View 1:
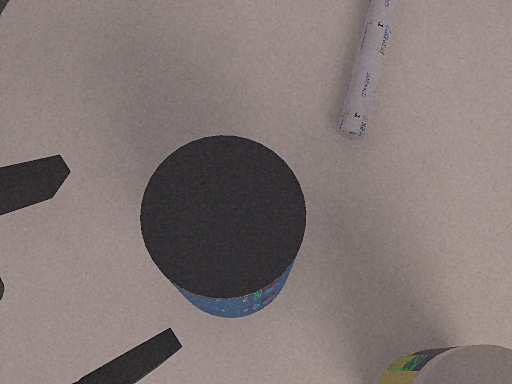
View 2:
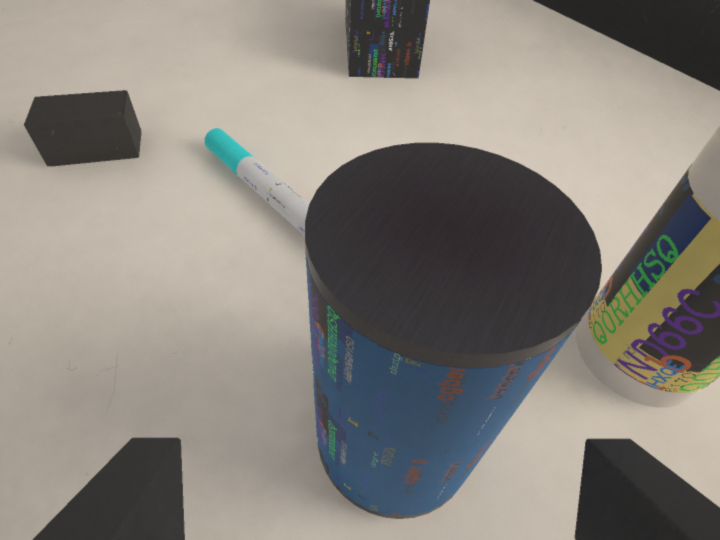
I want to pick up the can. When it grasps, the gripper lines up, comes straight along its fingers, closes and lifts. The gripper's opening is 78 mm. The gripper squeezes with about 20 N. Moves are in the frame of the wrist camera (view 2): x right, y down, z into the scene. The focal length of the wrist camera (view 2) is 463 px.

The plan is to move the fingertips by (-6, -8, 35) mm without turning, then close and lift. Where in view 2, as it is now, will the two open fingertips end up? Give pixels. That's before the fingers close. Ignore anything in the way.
(211, 400) and (498, 402)

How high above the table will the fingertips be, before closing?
75 mm

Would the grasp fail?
Yes

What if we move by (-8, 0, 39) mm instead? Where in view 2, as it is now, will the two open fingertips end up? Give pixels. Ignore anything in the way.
(207, 424) and (486, 425)
